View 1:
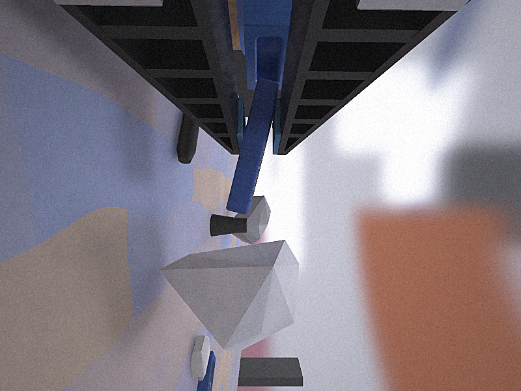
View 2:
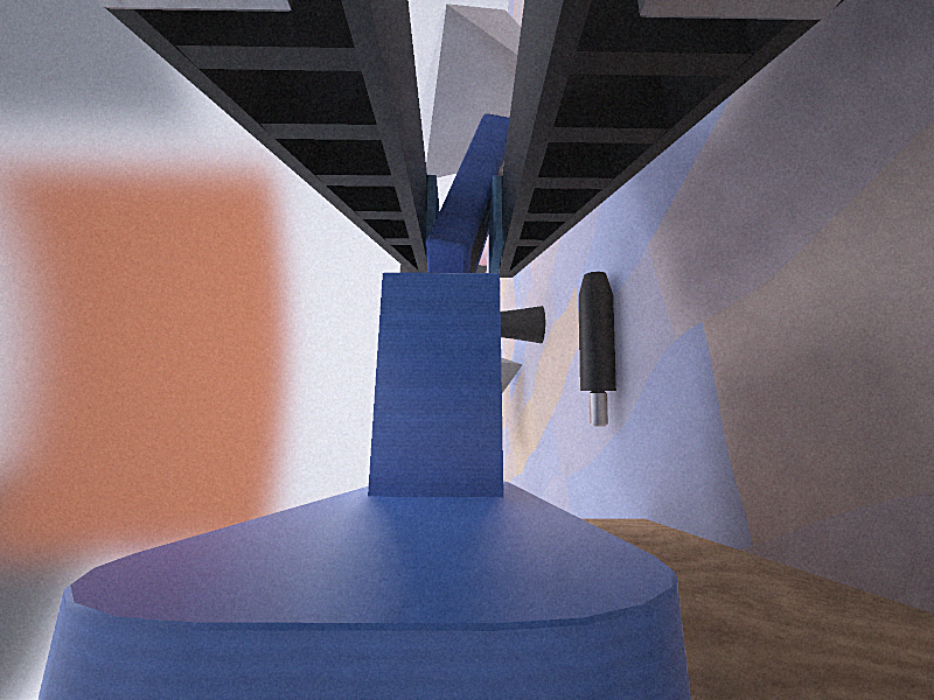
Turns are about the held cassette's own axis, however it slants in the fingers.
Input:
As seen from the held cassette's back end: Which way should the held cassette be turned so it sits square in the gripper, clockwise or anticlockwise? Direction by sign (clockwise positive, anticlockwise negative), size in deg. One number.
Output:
2.3
